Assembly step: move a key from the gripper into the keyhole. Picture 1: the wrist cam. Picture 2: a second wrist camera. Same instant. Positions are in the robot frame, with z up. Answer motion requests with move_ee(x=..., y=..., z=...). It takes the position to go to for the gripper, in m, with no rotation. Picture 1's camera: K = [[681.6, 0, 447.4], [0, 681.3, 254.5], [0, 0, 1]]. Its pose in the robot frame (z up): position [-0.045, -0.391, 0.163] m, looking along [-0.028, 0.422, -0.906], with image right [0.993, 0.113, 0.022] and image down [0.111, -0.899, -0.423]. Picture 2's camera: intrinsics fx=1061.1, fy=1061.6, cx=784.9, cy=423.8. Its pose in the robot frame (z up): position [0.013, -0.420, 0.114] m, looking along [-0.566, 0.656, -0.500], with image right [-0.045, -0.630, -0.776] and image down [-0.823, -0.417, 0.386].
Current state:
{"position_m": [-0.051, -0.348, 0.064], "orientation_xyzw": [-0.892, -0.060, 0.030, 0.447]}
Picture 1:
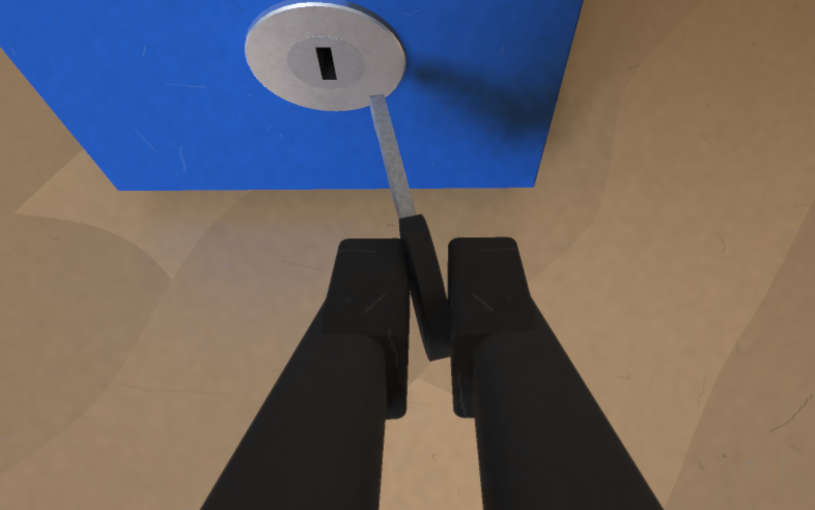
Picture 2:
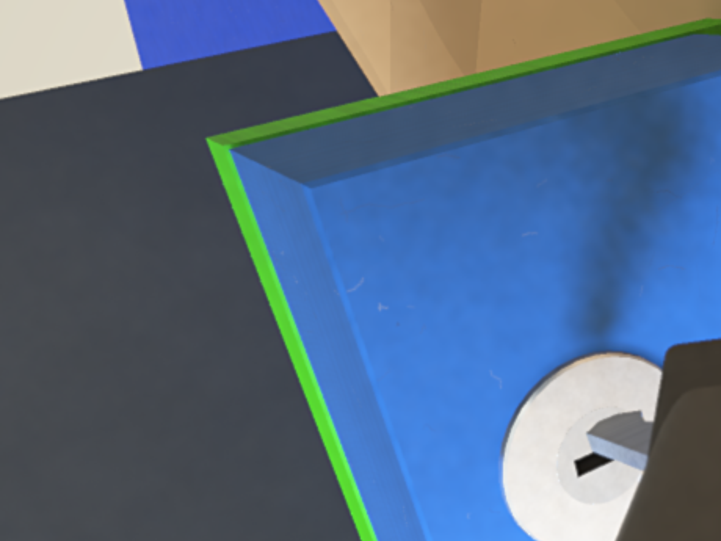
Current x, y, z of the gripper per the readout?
[-0.051, -0.348, 0.064]

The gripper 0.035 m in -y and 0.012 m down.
move_ee(x=-0.051, y=-0.383, z=0.052)
